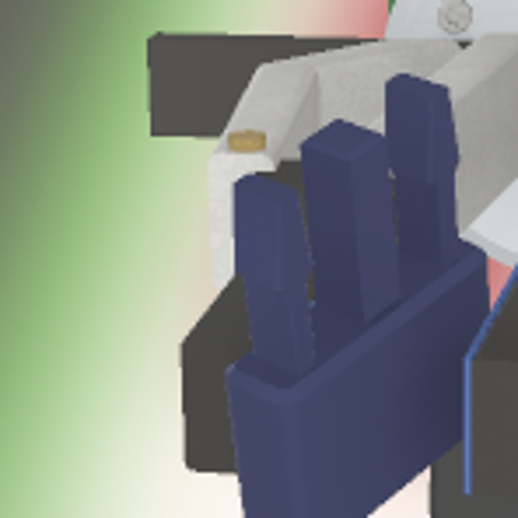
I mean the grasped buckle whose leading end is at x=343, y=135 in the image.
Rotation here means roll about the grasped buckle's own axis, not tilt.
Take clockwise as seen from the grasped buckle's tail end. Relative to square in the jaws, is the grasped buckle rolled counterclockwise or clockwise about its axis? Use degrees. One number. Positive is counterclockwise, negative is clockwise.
28
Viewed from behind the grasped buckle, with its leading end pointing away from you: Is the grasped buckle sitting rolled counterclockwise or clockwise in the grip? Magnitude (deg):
28° counterclockwise
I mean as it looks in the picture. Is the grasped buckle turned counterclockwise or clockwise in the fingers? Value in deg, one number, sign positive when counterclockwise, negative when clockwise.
-28
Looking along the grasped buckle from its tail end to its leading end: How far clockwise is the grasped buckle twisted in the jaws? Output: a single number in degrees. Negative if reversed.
-28
